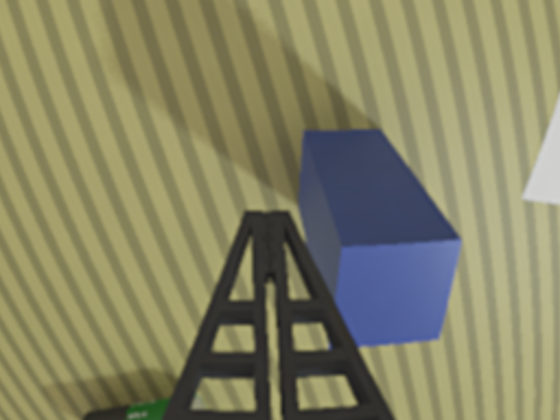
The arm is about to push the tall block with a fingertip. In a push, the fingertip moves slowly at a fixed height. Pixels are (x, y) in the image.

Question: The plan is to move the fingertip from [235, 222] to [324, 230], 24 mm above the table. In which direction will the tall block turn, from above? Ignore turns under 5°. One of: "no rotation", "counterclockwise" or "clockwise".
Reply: counterclockwise

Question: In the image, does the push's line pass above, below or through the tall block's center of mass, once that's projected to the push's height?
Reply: Below it

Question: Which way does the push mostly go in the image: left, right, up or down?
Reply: right
